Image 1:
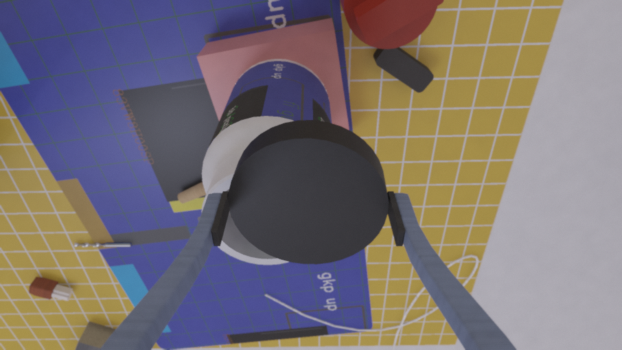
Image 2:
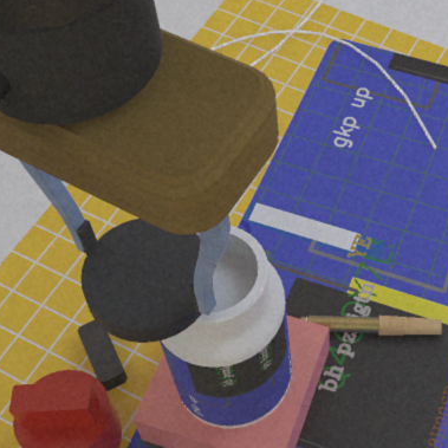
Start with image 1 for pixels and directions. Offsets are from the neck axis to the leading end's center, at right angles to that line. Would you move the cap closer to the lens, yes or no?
No
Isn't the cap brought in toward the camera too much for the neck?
Yes
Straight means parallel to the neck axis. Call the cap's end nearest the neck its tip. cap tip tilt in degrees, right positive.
3
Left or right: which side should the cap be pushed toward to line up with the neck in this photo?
left
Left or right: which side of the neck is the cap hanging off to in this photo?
right
